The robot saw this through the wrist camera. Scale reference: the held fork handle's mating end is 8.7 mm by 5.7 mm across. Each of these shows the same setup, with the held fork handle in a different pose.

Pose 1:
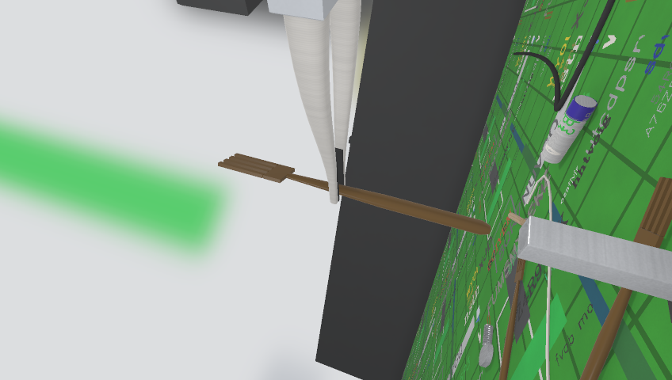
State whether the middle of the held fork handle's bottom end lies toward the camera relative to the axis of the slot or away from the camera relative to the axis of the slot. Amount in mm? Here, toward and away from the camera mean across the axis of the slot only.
away, 3 mm
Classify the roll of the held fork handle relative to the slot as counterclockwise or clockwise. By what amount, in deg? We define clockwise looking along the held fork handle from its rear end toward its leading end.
counterclockwise, 29 degrees
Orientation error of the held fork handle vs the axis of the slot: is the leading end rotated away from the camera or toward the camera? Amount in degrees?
0 degrees
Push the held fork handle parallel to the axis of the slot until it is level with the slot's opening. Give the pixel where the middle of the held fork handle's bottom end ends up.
[521, 238]

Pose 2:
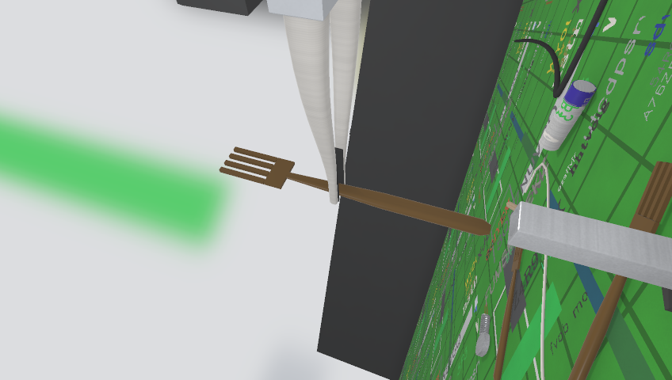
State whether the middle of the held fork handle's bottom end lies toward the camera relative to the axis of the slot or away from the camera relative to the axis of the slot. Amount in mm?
away, 9 mm
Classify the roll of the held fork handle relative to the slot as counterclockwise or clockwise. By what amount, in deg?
counterclockwise, 1 degree
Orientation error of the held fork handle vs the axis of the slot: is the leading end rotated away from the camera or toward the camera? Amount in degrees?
0 degrees
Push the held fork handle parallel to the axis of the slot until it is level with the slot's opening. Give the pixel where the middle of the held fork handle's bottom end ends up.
[505, 234]

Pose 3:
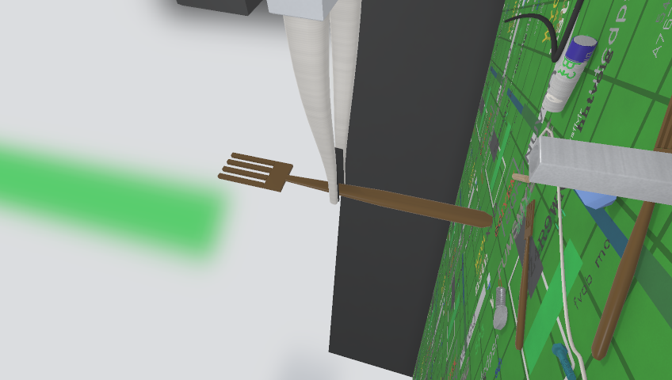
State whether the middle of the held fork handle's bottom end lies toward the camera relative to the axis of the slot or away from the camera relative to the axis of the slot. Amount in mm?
away, 11 mm
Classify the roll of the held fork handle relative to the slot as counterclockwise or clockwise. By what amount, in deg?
counterclockwise, 2 degrees
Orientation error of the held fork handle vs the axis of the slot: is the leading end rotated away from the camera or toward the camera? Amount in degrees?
0 degrees
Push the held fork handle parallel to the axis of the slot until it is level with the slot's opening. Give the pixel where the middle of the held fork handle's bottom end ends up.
[512, 225]

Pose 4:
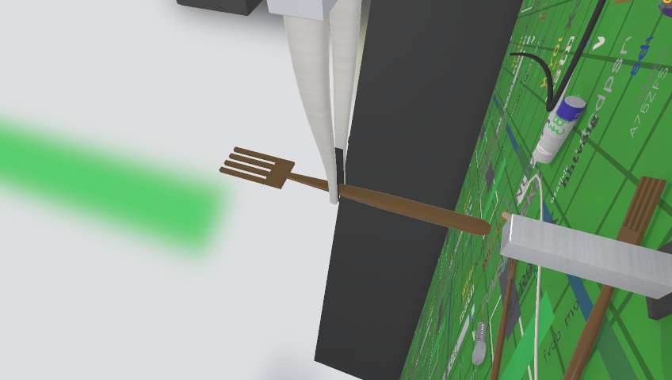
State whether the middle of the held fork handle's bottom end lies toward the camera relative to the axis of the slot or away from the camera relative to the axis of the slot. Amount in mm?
0 mm
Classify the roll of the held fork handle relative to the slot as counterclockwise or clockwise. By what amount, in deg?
0 degrees
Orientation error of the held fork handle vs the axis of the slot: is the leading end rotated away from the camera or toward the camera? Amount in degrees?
0 degrees
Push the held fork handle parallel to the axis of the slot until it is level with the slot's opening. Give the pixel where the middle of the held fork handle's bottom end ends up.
[505, 234]

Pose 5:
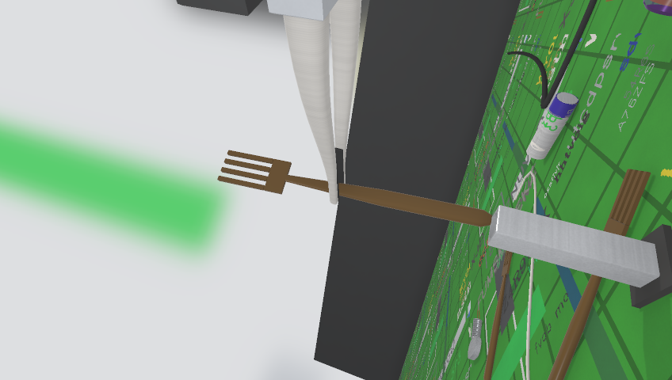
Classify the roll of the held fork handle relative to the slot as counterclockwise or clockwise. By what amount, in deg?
clockwise, 17 degrees
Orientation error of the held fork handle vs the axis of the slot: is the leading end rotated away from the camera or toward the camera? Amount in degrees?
away, 3 degrees
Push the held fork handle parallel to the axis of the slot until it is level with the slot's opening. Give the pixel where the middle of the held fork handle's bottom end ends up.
[493, 221]

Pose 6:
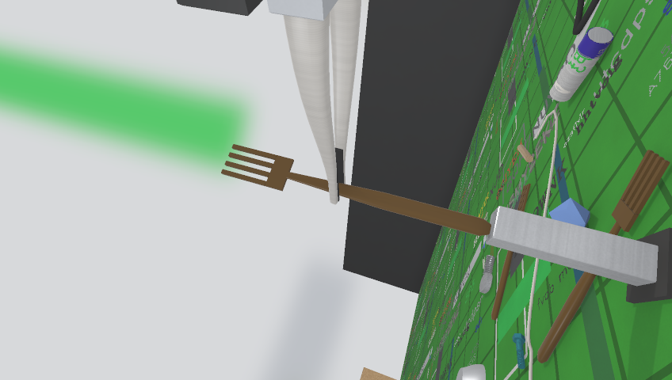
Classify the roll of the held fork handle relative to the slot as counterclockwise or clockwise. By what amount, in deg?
clockwise, 4 degrees
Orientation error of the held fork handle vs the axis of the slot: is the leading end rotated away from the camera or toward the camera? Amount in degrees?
0 degrees
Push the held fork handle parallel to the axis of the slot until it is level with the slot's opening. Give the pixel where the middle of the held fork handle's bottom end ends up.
[490, 229]
